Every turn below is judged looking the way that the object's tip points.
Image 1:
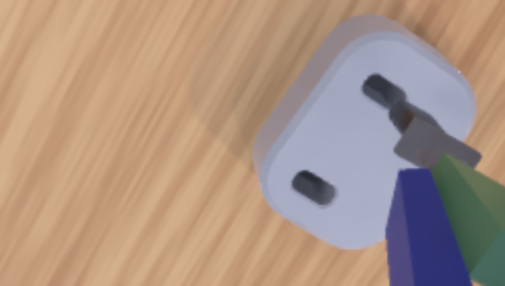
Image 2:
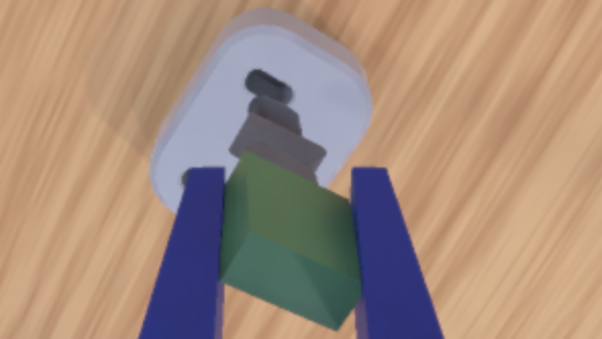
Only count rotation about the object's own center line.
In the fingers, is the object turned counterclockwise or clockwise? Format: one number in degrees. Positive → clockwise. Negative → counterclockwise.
28.8
